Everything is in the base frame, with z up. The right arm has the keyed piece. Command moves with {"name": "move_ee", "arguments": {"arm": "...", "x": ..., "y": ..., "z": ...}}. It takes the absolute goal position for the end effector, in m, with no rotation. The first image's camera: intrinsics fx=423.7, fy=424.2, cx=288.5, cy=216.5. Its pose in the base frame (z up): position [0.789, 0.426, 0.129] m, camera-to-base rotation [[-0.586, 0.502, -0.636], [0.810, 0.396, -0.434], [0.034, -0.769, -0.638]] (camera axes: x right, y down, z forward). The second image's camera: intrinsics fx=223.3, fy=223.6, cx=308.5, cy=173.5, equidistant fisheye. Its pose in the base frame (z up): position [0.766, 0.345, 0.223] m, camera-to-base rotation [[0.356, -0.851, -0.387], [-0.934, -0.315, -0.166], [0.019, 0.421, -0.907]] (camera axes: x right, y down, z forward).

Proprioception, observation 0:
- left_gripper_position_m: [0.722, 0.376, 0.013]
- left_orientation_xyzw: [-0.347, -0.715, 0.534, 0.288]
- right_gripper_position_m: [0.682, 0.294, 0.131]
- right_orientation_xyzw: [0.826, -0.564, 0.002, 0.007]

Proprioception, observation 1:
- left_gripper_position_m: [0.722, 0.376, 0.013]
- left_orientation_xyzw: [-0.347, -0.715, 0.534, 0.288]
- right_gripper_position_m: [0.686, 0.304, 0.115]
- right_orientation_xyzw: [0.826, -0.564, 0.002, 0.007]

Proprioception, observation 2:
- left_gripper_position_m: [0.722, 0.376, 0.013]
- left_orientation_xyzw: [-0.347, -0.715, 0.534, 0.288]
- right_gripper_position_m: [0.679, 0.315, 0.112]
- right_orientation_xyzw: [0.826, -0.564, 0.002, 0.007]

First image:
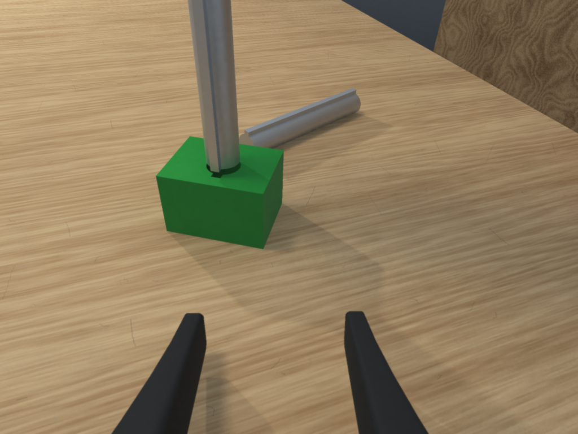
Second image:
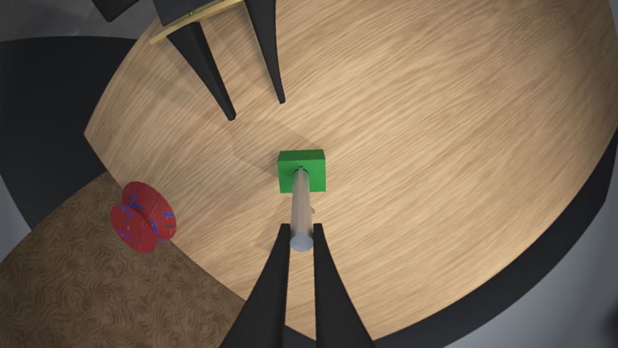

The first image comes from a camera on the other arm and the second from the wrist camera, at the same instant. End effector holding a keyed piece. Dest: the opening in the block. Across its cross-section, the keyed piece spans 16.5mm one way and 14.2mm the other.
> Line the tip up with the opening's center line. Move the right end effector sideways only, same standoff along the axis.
{"name": "move_ee", "arguments": {"arm": "right", "x": 0.679, "y": 0.315, "z": 0.112}}
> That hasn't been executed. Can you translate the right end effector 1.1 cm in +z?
{"name": "move_ee", "arguments": {"arm": "right", "x": 0.679, "y": 0.315, "z": 0.123}}
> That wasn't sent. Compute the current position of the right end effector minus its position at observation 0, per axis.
[-0.003, 0.021, -0.019]
